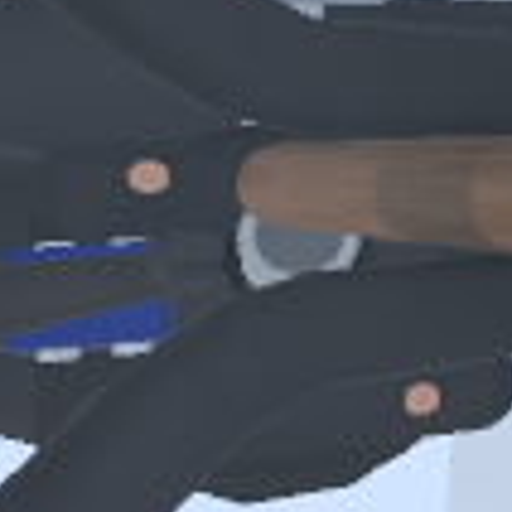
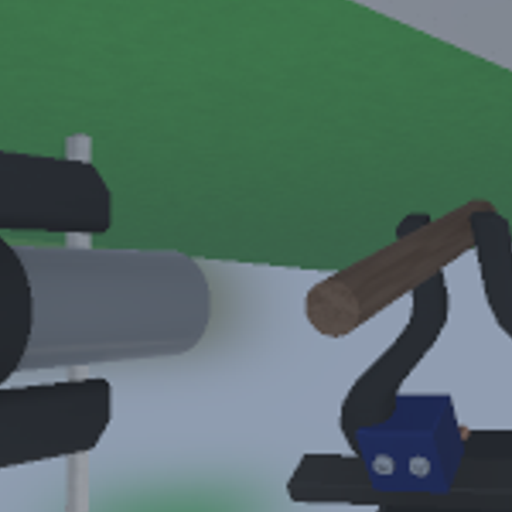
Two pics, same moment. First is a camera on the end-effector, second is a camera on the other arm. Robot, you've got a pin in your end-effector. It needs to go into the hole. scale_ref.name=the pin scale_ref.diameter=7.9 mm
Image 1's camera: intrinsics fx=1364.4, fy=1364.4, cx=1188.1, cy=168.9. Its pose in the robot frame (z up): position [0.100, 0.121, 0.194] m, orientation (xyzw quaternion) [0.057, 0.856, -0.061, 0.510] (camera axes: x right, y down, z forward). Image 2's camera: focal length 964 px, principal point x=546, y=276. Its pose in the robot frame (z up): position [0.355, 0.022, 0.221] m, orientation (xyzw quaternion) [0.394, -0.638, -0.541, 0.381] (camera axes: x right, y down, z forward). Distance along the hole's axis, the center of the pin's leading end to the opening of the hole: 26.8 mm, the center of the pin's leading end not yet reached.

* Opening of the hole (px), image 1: x=300, y=235
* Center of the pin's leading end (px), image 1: x=287, y=185
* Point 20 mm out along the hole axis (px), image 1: x=305, y=211
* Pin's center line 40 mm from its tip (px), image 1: x=452, y=191
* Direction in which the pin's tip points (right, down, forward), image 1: [-0.74, 0.00, 0.67]
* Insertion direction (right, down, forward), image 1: [-0.55, 0.15, 0.82]
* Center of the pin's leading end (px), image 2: x=331, y=309
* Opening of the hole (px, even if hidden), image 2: x=172, y=303
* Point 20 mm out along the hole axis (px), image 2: x=289, y=299
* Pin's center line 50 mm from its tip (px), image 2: x=451, y=235
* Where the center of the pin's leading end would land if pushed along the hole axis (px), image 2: x=183, y=316
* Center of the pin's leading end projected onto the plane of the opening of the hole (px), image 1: x=284, y=221
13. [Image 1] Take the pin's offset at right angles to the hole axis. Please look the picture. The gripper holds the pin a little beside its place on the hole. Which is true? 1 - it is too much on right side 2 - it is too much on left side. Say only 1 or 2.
2
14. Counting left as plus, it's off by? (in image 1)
1.6 mm
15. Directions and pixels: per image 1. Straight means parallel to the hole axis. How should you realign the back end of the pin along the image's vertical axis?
Tilt it up
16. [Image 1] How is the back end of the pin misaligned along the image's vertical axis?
Tilted down
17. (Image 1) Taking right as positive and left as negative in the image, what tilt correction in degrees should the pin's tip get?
15°
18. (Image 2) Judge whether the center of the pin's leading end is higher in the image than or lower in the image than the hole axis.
Lower
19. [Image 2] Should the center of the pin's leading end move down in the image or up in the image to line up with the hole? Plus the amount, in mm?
Up, 1.5 mm
